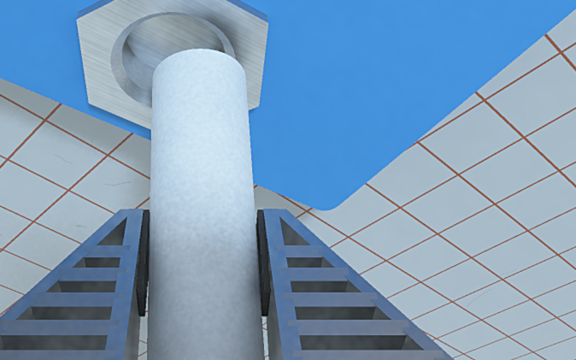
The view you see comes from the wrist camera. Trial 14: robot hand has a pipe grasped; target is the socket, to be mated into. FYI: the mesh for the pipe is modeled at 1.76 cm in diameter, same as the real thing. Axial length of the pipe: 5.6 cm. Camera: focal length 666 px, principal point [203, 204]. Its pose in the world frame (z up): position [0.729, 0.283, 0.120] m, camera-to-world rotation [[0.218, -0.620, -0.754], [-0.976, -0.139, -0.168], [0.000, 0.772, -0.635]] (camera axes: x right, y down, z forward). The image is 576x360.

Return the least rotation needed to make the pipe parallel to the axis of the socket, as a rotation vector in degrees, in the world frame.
[-3, 10, 0]
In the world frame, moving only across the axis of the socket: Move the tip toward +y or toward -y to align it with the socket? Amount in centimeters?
0.5 cm +y
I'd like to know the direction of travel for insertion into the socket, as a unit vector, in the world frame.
[0.00, 0.00, -1.00]
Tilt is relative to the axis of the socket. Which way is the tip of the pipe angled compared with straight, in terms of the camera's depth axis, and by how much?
Toward the camera, 10.0°
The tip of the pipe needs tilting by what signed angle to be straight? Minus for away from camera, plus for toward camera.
-10.0°
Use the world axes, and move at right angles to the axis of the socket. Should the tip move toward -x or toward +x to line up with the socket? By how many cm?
0.1 cm -x
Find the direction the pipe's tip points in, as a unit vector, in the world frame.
[0.17, 0.06, -0.98]
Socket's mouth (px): [173, 65]
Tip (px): [199, 81]
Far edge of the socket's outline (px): [173, 104]
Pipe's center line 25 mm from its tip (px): [201, 195]
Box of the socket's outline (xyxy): [120, 21, 225, 104]
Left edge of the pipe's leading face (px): [152, 80]
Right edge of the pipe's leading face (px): [245, 81]
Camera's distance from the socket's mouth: 13.2 cm
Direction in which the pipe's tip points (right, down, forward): [-0.02, -0.87, 0.49]
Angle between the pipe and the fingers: 17.1°
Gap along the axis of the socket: 0.5 cm
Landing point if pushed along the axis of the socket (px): [199, 65]
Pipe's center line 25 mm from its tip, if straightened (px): [198, 180]
